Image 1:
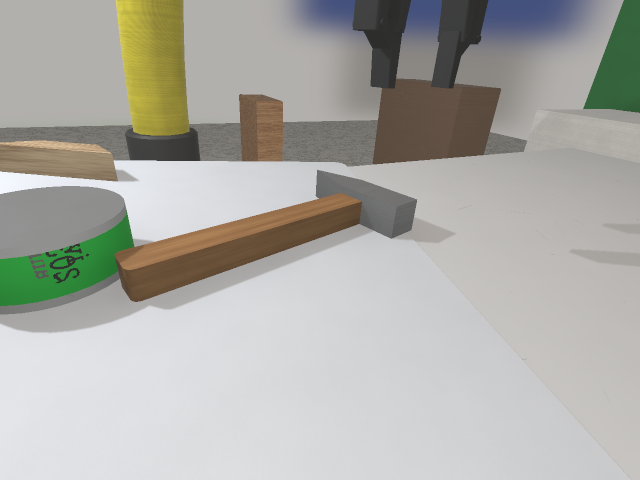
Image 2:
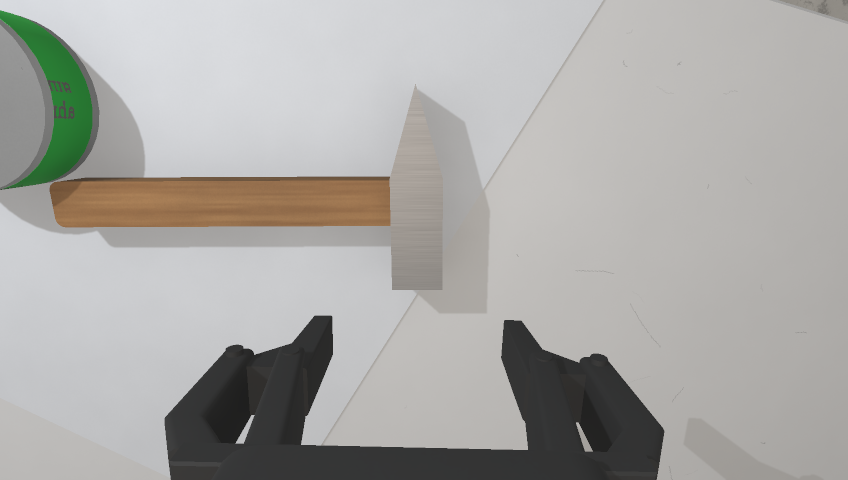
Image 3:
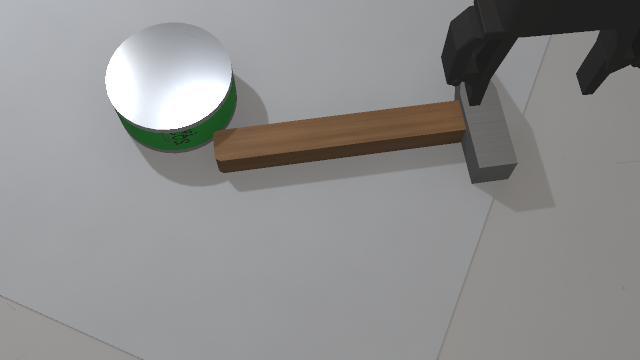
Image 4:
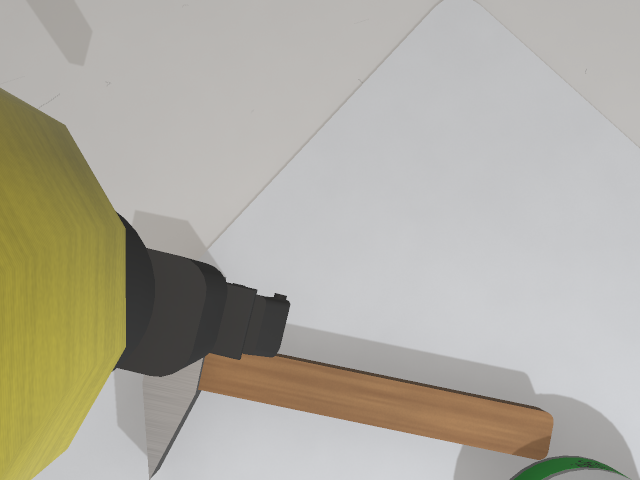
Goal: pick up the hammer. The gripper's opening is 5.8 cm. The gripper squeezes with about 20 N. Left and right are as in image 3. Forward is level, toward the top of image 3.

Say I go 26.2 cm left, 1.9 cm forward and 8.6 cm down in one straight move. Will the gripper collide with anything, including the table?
Yes
